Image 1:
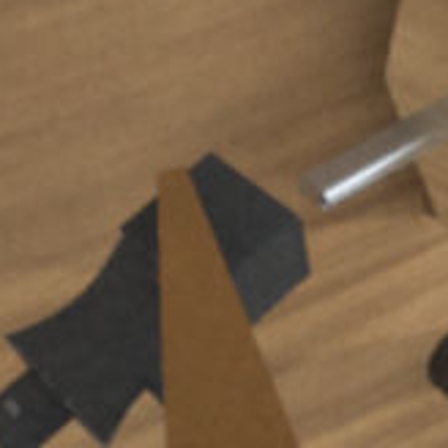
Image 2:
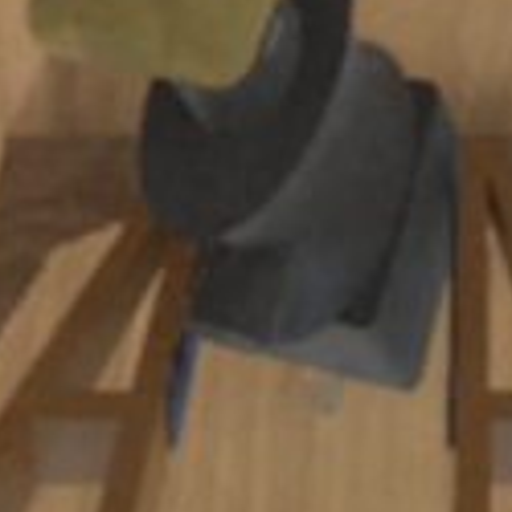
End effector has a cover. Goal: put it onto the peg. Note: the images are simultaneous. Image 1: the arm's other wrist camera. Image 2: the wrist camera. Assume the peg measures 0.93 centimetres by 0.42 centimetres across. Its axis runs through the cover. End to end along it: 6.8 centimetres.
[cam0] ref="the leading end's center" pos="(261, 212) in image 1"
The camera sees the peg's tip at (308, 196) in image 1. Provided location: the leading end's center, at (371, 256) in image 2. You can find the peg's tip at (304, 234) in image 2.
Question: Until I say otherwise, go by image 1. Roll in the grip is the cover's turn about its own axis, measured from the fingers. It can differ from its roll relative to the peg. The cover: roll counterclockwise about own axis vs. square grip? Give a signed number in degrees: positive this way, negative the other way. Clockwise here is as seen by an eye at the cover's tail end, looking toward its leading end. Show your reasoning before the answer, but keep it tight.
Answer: Across its leading end, its midline runs from (217, 179) to (308, 248)
Square in the fingers, that would run from (221, 190) to (304, 236)
So it's rolled about 15° clockwise
So: -15
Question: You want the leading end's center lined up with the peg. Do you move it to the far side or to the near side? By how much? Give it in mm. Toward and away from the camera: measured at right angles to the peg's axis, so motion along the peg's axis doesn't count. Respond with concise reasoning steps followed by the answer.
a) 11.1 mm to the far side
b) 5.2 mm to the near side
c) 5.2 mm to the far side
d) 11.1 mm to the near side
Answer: Image 1: leading end at (261, 212), peg at (308, 196)
Image 2: leading end at (371, 256), peg at (304, 234)
Let g be the gap along the axis, d the offset away from image 1's camera, and s the offset downward in image 1
s ≈ -1.5 mm
In image 1 it looks 7.6 mm out along the axis: 0.91 g + 0.41 d = 7.6
In image 2 it looks -3.3 mm out along the axis: 0.41 g + 0.84 d - 0.36 s = -3.3
Solving: g = 13.3 mm, d = -11.1 mm
So: a
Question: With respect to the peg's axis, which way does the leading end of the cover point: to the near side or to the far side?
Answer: Near side
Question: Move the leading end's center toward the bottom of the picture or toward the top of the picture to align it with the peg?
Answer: Down
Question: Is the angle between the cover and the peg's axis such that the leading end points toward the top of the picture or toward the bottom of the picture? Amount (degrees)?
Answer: 11 deg up
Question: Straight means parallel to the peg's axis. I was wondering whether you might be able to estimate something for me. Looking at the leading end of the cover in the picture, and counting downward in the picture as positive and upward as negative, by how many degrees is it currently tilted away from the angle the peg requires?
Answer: -11°
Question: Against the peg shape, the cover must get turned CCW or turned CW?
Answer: CCW
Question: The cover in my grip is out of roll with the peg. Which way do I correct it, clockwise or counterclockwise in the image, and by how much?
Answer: Counterclockwise, by 15°.
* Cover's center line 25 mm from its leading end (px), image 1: (143, 313)
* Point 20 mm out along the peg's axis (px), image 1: (212, 251)
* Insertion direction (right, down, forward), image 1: [0.84, -0.49, 0.22]
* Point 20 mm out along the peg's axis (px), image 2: (289, 143)
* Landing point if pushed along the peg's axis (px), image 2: (377, 313)
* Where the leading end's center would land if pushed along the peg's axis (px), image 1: (328, 174)
